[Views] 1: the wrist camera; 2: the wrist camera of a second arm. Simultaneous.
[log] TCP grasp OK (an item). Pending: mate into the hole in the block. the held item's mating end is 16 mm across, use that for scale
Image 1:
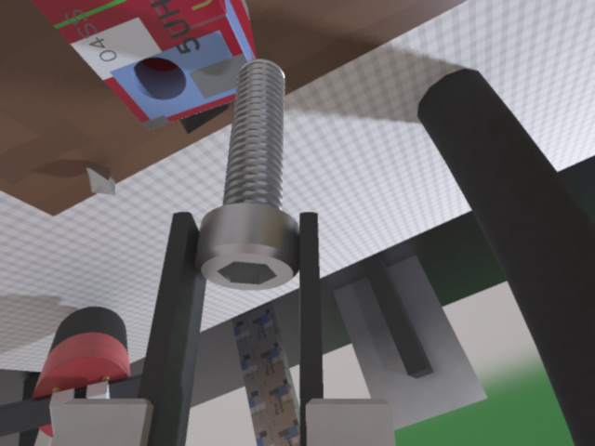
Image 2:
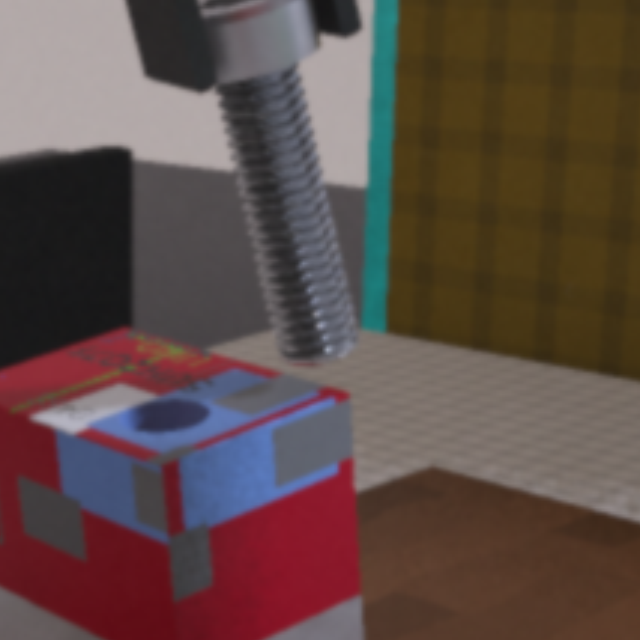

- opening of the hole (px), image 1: [159, 79]
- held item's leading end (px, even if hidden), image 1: [261, 78]
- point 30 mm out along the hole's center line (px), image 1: [158, 148]
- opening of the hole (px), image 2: [164, 415]
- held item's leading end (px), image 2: [319, 349]
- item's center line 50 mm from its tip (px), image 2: [261, 101]
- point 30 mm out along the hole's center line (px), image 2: [150, 262]
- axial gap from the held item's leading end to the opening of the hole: 0.56 cm
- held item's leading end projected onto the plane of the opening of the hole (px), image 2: [321, 376]
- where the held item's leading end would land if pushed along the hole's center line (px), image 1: [259, 67]
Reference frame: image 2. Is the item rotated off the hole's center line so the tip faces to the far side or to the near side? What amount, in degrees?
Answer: far side, 4°
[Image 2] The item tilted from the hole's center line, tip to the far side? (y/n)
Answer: yes
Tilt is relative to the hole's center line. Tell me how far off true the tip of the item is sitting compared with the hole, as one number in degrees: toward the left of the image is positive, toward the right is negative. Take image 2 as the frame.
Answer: -9°
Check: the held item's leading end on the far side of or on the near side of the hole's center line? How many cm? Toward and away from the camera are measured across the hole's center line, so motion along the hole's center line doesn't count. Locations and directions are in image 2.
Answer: far side, 1.50 cm
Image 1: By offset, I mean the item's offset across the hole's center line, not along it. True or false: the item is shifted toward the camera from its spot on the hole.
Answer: True
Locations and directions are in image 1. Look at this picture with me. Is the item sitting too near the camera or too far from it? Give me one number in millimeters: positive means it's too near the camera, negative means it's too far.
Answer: +4.6 mm
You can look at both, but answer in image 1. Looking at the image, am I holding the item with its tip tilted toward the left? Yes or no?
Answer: No
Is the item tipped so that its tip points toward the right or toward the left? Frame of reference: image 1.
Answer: Its tip points toward the right.
